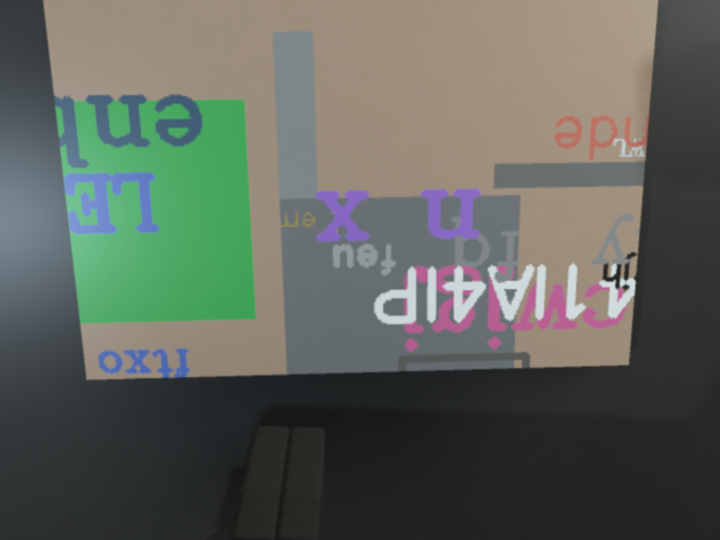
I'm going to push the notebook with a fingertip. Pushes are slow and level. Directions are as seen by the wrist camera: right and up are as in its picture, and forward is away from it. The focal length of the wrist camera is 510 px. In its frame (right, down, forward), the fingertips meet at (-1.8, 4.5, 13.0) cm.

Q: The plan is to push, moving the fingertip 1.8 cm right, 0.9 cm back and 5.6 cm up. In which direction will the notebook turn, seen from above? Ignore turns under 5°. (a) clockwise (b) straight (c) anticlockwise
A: b
